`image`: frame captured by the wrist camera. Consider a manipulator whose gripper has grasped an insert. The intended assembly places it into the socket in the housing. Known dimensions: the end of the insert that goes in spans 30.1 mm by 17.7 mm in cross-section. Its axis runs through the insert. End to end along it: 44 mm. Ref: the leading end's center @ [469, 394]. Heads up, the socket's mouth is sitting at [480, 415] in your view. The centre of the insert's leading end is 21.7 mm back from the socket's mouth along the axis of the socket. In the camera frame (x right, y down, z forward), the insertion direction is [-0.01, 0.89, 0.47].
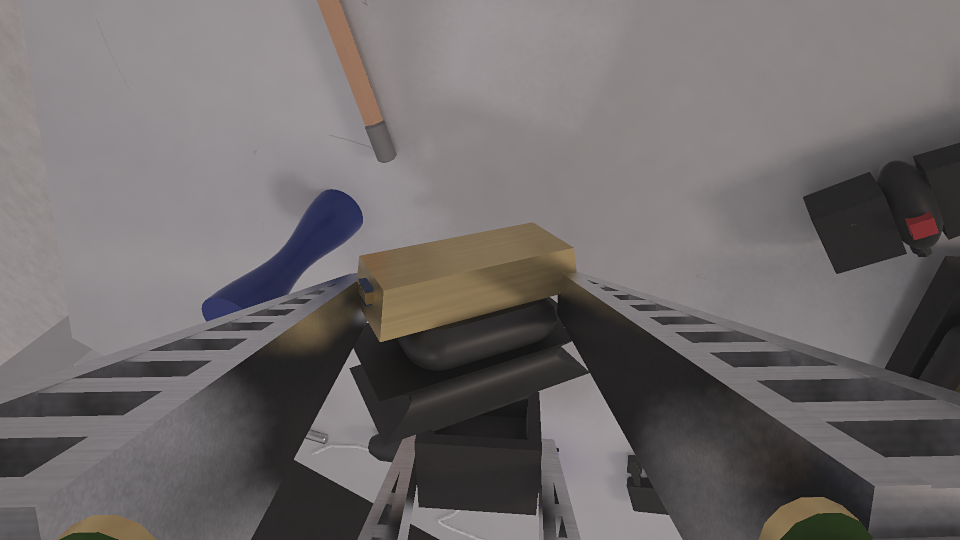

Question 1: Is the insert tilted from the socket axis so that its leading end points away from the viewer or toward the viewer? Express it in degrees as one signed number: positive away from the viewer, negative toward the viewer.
-1

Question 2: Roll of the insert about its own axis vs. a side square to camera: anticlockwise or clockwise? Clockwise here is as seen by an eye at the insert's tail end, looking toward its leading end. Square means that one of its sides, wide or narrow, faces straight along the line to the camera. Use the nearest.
anticlockwise
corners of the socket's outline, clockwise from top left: [437, 394], [527, 399], [528, 439], [429, 433]
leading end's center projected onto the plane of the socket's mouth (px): [469, 450]

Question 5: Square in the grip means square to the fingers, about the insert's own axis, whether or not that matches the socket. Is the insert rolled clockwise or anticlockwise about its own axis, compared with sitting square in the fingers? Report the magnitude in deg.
25° anticlockwise

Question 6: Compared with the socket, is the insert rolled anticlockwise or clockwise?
anticlockwise

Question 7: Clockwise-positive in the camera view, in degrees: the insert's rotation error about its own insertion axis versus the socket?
-31°

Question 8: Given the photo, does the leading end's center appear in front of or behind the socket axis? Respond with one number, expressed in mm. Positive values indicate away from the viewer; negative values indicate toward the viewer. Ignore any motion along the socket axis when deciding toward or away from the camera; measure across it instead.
-14.7

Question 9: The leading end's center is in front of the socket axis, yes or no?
yes
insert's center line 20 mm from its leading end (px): [469, 335]
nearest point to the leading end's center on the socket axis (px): [481, 362]
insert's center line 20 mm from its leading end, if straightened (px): [469, 336]
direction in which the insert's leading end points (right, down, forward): [-0.01, 0.89, 0.45]
